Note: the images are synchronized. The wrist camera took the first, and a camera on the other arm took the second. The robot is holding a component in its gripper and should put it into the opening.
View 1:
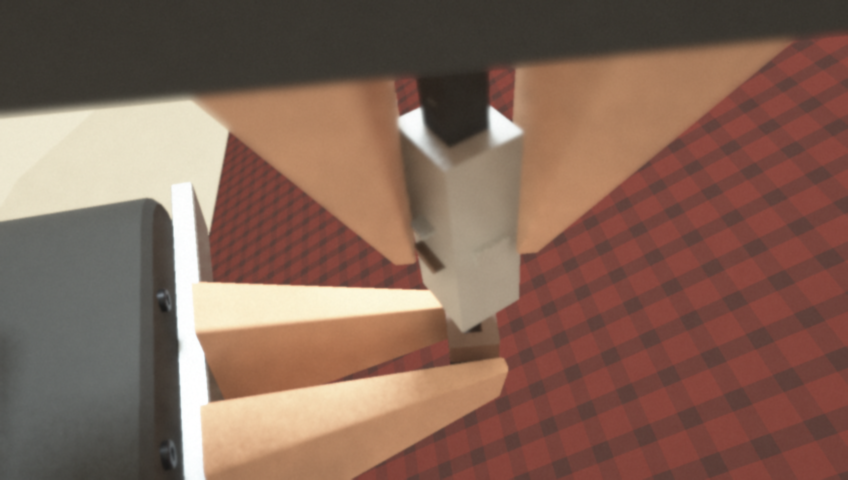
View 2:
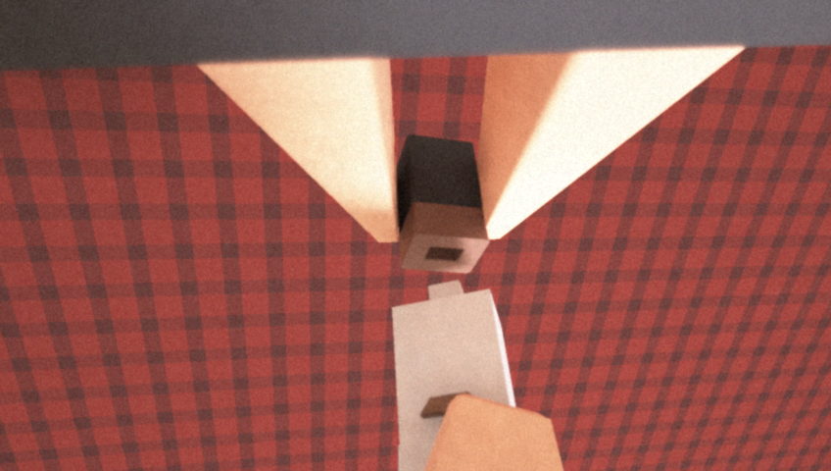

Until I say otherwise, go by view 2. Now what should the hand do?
Roll the component 28° clockwise, as seen from its rear end. Then slide it straight in.
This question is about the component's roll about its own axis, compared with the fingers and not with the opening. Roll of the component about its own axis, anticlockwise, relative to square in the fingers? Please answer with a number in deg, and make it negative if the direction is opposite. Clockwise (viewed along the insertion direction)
28
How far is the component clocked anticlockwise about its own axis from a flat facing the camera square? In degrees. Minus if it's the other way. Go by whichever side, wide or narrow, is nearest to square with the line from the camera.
8
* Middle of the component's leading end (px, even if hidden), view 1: (471, 305)
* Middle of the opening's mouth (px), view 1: (471, 320)
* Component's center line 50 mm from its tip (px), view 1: (456, 128)
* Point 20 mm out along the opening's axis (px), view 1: (470, 268)
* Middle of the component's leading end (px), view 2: (445, 287)
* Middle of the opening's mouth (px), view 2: (444, 254)
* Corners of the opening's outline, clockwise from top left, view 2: (430, 247), (464, 249), (456, 262), (424, 259)
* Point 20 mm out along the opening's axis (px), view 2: (455, 361)
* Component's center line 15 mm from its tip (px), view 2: (455, 370)
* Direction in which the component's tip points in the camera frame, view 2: [-0.07, -0.81, 0.58]
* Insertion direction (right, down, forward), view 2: [-0.07, -0.83, 0.55]
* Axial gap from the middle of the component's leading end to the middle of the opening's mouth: 0.0067 m
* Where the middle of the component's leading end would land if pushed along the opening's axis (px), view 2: (442, 254)
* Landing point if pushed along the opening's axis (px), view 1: (471, 322)
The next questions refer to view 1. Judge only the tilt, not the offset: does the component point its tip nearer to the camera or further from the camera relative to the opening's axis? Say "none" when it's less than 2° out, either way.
none
